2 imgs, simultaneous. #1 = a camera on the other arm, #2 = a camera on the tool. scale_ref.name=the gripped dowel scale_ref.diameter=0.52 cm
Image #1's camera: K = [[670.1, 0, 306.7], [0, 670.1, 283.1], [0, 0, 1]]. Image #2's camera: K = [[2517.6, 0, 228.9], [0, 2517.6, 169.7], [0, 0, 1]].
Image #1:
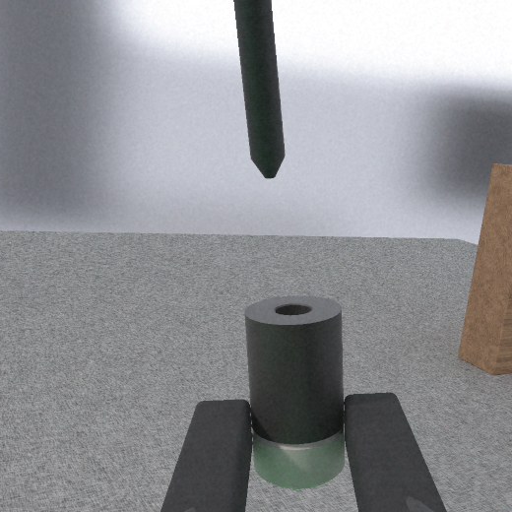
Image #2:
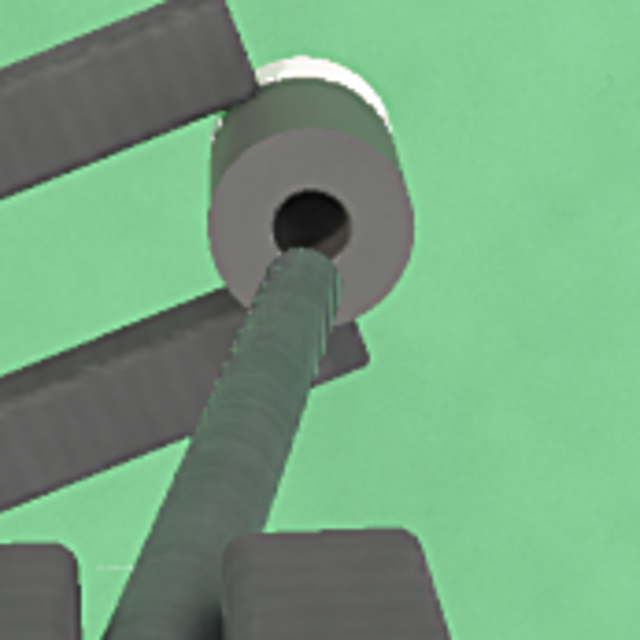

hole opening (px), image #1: [293, 309]
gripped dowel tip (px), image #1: [270, 177]
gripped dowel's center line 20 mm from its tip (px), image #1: [256, 35]
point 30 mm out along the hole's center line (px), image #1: [285, 113]
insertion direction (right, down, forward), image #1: [0.03, 0.96, 0.26]
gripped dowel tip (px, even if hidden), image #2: [307, 274]
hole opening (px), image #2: [311, 229]
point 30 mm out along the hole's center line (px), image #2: [326, 352]
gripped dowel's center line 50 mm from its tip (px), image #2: [191, 571]
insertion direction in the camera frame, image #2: [0.00, -0.23, 0.97]
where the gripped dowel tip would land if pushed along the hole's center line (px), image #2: [299, 196]
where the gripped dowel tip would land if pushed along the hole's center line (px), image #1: [276, 309]
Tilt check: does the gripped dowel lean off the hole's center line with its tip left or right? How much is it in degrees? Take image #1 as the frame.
right, 3°
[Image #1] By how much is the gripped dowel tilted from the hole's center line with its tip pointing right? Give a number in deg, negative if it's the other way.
3
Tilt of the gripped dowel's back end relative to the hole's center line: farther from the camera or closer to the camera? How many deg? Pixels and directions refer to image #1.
closer, 7°
